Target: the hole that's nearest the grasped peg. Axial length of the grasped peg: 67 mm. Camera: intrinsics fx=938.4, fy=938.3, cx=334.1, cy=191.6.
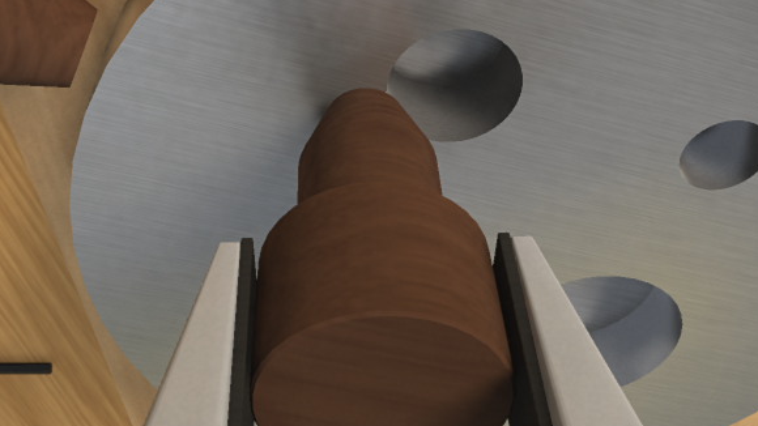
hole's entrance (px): (454, 88)
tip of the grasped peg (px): (364, 121)
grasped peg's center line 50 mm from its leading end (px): (376, 314)
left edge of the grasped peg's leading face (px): (325, 126)
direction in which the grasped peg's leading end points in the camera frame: [-0.01, -0.65, 0.76]
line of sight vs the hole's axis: 35 degrees
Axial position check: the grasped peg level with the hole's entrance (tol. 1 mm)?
yes
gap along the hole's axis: 0.2 mm
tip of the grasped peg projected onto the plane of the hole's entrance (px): (364, 120)
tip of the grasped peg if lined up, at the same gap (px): (454, 88)
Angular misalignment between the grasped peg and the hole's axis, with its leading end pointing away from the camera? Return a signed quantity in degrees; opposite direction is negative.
1
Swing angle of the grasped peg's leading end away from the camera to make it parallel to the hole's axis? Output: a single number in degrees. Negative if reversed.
-1
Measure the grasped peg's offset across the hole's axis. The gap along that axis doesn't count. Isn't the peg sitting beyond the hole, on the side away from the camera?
Yes
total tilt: 1 degree
